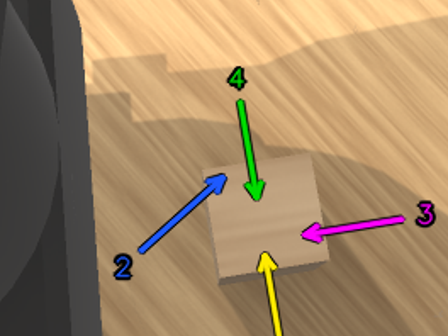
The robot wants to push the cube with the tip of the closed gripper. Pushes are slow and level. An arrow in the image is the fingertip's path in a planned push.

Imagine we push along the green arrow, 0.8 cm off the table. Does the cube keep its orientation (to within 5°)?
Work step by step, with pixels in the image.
The push goes from [240, 102] to [256, 197].
In the image, it goes mostly down.
The center of mass is at [261, 223].
The push's line passes through the center of mass.
Pushing down, through the center of mass, slides it with almost no turn.
Answer: Yes
